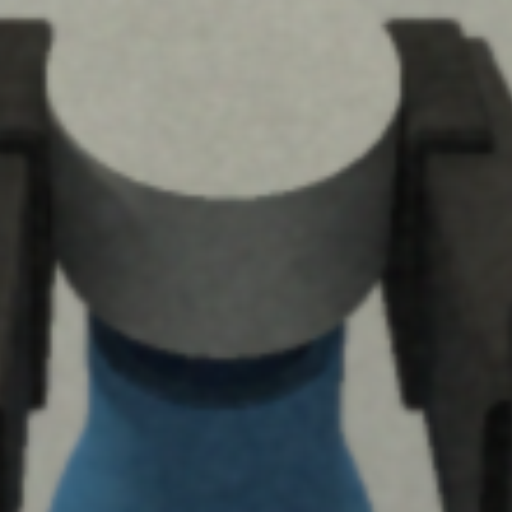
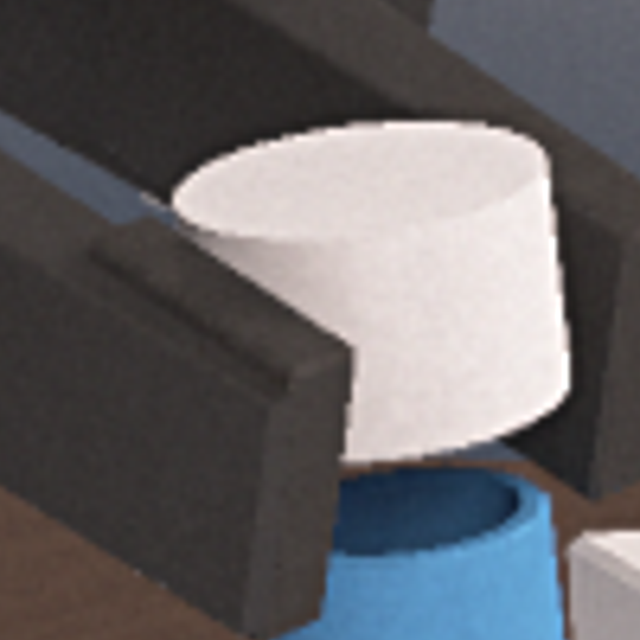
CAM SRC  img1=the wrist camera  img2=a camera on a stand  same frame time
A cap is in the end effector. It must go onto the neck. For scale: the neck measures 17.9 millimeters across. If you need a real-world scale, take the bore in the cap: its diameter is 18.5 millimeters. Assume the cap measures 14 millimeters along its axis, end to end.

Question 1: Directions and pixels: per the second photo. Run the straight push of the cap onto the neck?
Yes. It's lined up and straight, so guide it straight on.
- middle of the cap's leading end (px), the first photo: (220, 229)
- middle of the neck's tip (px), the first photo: (216, 303)
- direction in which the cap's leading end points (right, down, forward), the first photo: [0.00, 0.84, 0.54]
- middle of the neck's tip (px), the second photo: (402, 513)
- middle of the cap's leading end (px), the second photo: (385, 402)
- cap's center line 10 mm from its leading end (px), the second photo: (367, 245)
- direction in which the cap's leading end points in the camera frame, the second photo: [0.11, 0.96, 0.24]
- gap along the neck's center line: 7.2 mm
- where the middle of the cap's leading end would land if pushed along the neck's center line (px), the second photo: (399, 513)
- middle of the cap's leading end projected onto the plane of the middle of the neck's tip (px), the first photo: (218, 305)
